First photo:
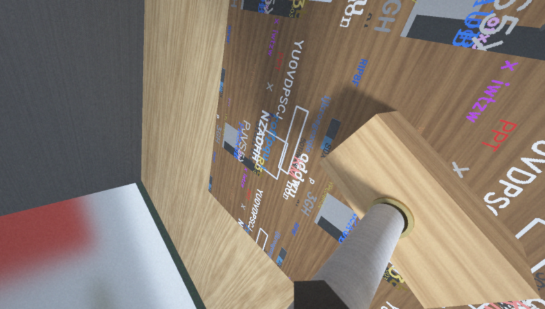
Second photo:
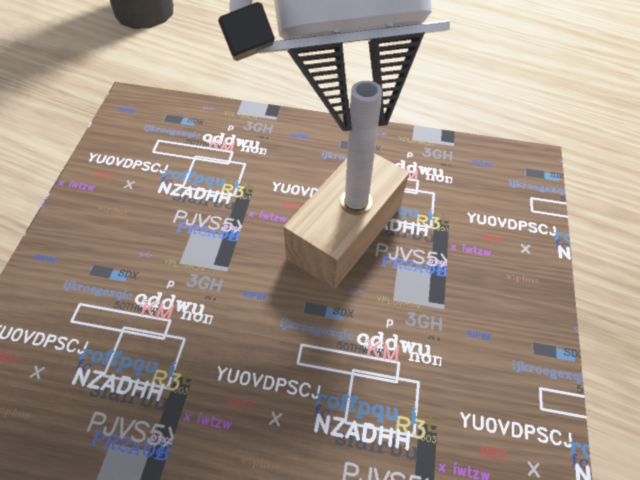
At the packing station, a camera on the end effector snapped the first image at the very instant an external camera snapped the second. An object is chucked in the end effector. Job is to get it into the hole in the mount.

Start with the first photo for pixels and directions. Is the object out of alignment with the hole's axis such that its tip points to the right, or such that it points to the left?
Left

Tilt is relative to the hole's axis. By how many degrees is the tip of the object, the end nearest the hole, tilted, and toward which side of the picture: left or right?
2° to the left
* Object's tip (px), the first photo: (384, 219)
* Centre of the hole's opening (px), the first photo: (388, 218)
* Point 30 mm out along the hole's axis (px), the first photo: (371, 242)
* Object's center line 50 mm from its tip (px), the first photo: (354, 268)
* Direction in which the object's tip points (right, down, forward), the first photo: [0.65, -0.19, 0.74]
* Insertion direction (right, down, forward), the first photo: [0.68, -0.20, 0.71]
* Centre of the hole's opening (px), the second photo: (356, 200)
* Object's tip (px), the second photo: (356, 199)
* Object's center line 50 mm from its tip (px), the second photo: (360, 156)
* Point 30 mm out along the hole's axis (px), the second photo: (359, 177)
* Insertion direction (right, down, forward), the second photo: [-0.02, 0.54, 0.84]
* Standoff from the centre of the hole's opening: 3.0 mm
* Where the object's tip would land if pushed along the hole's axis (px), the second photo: (356, 201)
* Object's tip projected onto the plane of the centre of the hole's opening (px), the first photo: (386, 217)

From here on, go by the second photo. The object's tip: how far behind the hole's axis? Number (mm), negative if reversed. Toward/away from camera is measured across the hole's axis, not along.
-1.2
